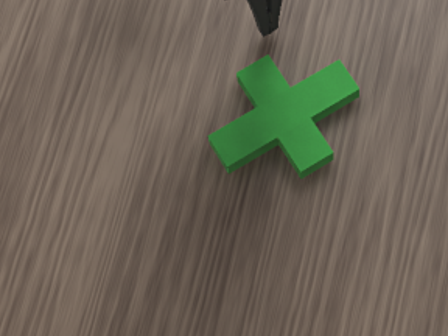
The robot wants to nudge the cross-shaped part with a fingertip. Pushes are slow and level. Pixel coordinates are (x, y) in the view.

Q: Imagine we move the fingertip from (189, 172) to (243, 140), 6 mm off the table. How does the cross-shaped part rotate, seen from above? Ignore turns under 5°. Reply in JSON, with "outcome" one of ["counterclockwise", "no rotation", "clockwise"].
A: {"outcome": "no rotation"}
